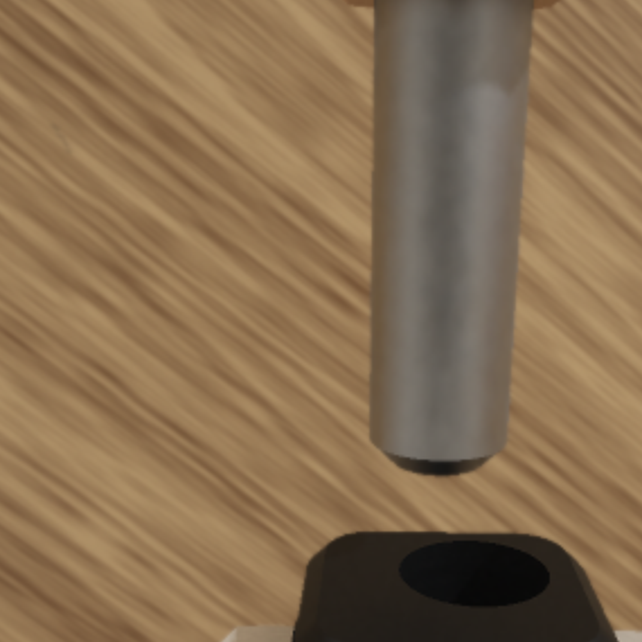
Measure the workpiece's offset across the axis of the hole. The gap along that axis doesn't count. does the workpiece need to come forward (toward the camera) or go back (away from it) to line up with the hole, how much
forward, 1.8 mm
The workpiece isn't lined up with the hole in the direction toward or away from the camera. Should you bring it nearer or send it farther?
Nearer
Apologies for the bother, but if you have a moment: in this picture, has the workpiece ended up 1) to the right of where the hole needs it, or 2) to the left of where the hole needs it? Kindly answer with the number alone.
2
